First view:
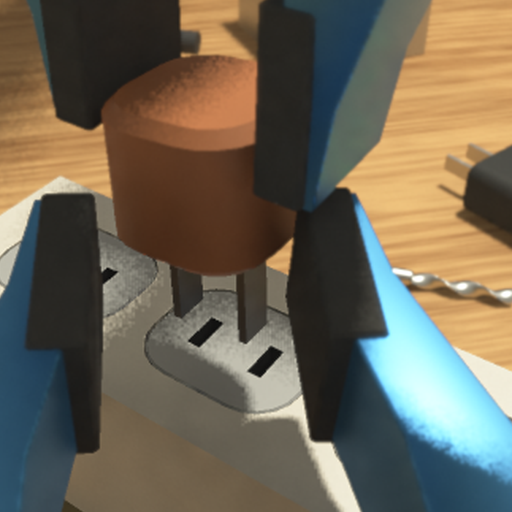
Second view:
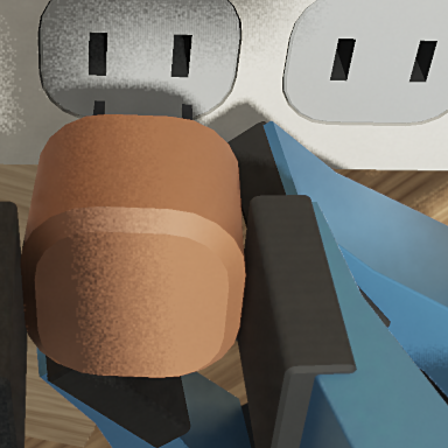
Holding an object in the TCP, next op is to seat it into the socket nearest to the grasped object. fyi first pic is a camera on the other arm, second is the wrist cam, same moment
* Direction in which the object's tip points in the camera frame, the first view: [0.04, 0.84, 0.55]
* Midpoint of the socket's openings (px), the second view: [139, 55]
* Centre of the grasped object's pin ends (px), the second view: [143, 119]
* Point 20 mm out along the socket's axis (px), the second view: [145, 134]
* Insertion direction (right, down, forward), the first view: [0.01, 0.79, 0.62]
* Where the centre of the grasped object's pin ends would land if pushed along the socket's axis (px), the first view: [221, 363]

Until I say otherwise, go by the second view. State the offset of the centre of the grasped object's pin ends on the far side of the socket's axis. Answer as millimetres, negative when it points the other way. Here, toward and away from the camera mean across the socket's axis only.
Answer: 4.7

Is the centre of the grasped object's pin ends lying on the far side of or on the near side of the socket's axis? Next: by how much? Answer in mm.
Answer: 4.7 mm to the far side

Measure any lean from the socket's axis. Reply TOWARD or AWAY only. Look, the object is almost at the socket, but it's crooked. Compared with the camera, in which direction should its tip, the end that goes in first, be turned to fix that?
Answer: TOWARD

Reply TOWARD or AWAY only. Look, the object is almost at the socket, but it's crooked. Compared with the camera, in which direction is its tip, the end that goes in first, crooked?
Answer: AWAY
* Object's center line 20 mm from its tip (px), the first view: [214, 217]

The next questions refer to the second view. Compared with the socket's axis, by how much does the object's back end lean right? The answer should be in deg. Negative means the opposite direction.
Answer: -4
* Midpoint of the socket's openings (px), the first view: [235, 346]
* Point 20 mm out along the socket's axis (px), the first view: [235, 257]
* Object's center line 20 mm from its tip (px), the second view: [138, 201]
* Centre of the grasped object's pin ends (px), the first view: [220, 321]
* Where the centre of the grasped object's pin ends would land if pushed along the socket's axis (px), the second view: [140, 81]
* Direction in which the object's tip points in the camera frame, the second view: [0.02, -0.65, 0.76]

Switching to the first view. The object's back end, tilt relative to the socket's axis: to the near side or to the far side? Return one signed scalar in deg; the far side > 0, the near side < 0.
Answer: 5

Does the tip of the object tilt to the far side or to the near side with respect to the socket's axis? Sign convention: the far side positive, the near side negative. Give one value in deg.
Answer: -5
